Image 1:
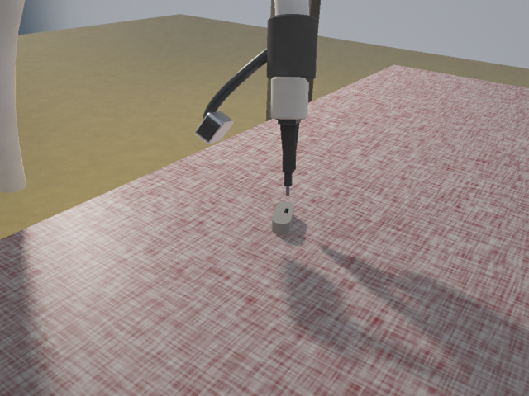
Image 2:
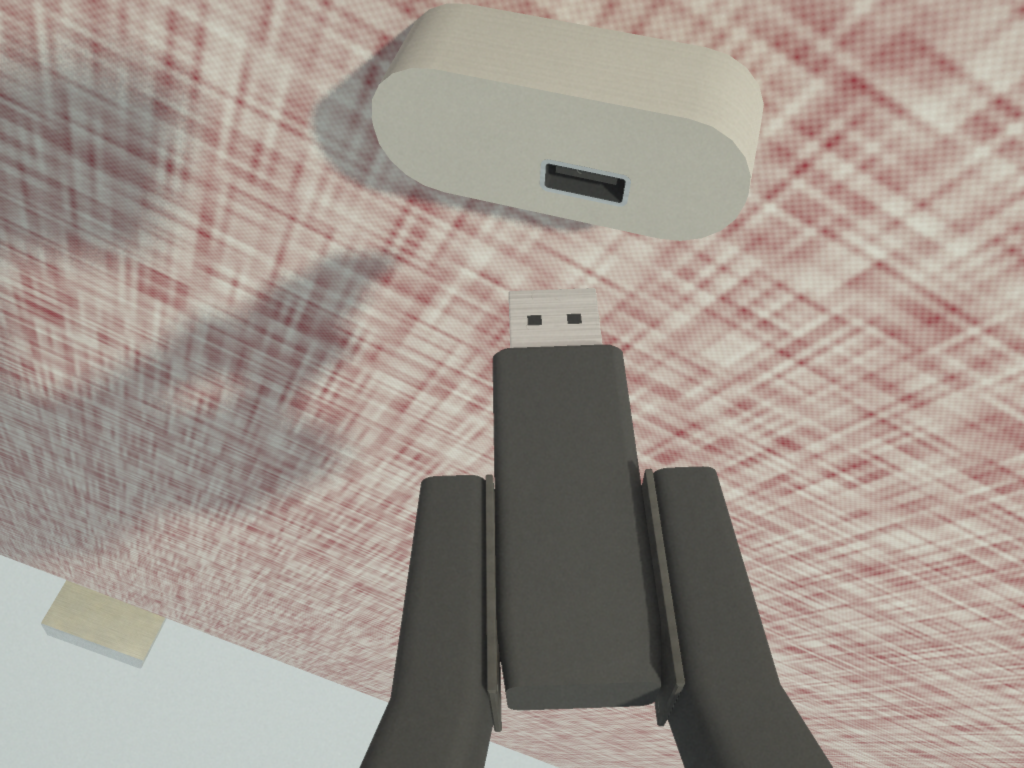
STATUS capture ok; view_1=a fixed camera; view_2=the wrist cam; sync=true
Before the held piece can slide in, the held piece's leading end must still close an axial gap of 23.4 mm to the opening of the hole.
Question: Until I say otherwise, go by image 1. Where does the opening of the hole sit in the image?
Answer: (286, 210)

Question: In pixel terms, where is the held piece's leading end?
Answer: (287, 194)

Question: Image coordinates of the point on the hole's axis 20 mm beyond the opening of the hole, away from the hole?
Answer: (287, 197)

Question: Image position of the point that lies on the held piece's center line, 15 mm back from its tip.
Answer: (288, 183)

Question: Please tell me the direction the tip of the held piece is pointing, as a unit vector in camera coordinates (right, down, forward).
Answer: [-0.01, 0.98, 0.18]

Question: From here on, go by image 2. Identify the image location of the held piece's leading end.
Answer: (551, 299)

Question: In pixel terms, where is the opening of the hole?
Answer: (584, 183)

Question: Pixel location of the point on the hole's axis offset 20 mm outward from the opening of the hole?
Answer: (552, 279)

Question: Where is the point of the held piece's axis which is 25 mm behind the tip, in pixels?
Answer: (563, 452)

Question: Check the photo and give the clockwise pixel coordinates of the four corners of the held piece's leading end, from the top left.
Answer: (508, 289), (595, 286), (593, 308), (509, 311)

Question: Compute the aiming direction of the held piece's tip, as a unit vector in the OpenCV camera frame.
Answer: [-0.03, -0.80, 0.60]

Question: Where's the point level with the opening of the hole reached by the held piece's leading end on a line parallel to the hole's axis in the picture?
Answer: (589, 184)

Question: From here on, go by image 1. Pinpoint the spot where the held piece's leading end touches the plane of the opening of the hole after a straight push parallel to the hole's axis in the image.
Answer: (286, 210)

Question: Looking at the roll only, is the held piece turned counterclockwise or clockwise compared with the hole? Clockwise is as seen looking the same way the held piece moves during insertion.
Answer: Counterclockwise

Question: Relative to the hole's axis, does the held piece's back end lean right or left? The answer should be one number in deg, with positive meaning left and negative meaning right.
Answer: 3

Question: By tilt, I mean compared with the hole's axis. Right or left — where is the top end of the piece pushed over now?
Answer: It is pushed over to the left.

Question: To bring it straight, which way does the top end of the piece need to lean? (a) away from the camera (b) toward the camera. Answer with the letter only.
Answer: b

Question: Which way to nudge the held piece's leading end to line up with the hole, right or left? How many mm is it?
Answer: 0 mm

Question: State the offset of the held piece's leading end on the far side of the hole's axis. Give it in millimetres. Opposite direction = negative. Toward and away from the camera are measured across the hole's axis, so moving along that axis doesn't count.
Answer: 1

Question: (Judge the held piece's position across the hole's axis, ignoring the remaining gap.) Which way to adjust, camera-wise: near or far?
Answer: Near.

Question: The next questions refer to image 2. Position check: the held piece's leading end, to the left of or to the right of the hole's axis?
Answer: Right

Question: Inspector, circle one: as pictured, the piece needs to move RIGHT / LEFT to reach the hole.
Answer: Left
